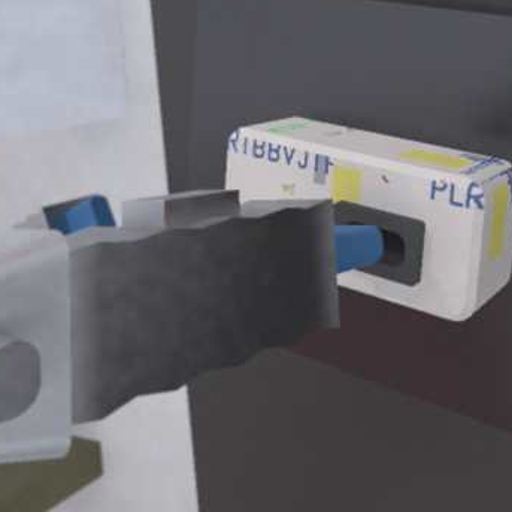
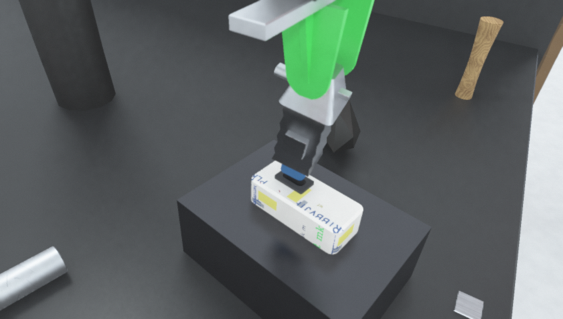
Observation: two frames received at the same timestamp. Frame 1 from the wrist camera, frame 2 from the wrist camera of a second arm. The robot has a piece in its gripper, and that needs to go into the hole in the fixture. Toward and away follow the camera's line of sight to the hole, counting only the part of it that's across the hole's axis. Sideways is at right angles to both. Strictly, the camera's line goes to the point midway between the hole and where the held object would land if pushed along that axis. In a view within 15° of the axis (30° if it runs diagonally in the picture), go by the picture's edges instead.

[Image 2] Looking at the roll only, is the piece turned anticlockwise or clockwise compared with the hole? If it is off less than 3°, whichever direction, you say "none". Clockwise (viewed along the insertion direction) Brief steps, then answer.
Across its leading end, its midline runs from (282, 167) to (303, 178)
Matched to the hole, that would run from (283, 165) to (302, 180)
So it's rolled about 15° anticlockwise
=> anticlockwise
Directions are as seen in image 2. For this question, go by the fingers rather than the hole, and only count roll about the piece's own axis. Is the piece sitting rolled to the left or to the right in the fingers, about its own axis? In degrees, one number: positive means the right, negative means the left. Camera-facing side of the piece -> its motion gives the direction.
8
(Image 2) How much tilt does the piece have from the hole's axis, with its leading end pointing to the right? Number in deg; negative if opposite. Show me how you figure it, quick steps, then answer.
Leading end at (292, 172)
50 mm back along its center line: (310, 113)
If it were straight, that would be at (299, 102)
The difference has a component of 11.2 px to the right
At about 1.86 px/mm, that's 11.2 / 1.86 = 6.0 mm
Its back end leans asin(6.0 / 50) = 7° that way, so its leading end points to the left
=> -7
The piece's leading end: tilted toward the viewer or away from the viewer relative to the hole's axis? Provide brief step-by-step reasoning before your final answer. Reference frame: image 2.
Leading end at (292, 172)
50 mm back along its center line: (310, 113)
If it were straight, that would be at (299, 102)
The difference has a component of 7.8 px toward the viewer
At about 0.95 px/mm, that's 7.8 / 0.95 = 8.2 mm
Its back end leans asin(8.2 / 50) = 9° that way, so its leading end points away from the viewer
=> away
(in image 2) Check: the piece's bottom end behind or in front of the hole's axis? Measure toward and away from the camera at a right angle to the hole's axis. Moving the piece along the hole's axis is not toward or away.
in front
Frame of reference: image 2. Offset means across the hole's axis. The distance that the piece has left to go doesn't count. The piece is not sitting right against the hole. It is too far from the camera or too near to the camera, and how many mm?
Too near to the camera, by 1.8 mm.
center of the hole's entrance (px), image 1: (372, 243)
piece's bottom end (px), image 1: (356, 243)
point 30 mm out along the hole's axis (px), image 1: (269, 298)
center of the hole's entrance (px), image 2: (294, 178)
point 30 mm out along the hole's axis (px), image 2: (298, 140)
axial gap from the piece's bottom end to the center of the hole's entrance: 6.1 mm
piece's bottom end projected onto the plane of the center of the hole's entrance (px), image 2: (292, 180)
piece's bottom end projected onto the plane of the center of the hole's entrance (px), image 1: (373, 233)
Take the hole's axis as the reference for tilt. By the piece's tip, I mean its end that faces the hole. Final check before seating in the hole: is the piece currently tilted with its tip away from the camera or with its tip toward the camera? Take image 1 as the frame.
It is tilted with its tip 7° toward the camera.
